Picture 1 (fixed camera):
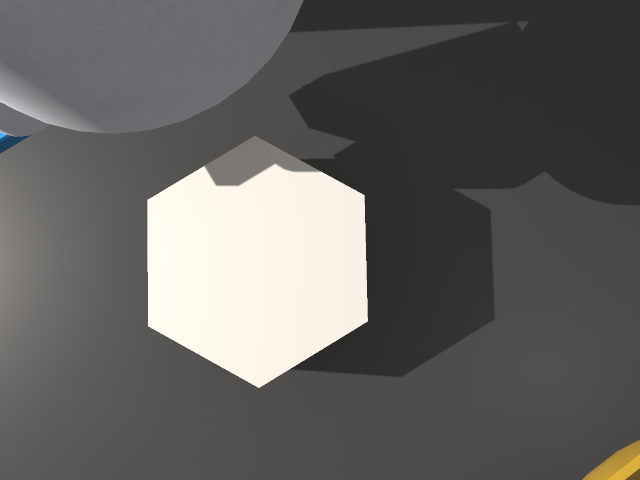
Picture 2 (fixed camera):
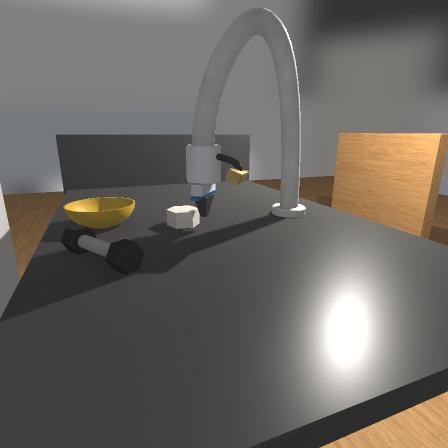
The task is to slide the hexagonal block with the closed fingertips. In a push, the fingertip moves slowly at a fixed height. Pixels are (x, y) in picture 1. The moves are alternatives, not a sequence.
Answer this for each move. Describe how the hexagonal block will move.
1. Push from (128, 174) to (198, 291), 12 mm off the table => It slides, and turns counterclockwise by about 25° (seen from above).
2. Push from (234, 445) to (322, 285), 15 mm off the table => It slides, and turns counterclockwise by about 45° (seen from above).
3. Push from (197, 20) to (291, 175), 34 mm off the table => It slides, and turns clockwise by about 15° (seen from above).
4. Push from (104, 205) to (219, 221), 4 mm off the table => It slides, and turns clockwise by about 25° (seen from above).
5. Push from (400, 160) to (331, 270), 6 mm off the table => It slides, and turns clockwise by about 30° (seen from above).
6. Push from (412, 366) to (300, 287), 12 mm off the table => It slides along with almost no turn.
